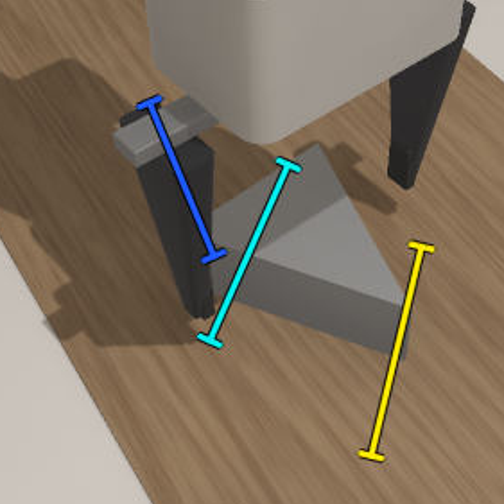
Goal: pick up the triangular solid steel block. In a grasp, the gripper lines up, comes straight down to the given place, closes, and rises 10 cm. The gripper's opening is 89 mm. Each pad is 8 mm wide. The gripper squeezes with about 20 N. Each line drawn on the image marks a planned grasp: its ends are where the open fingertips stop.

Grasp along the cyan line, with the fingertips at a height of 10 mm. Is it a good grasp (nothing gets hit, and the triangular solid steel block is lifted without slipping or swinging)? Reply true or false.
false
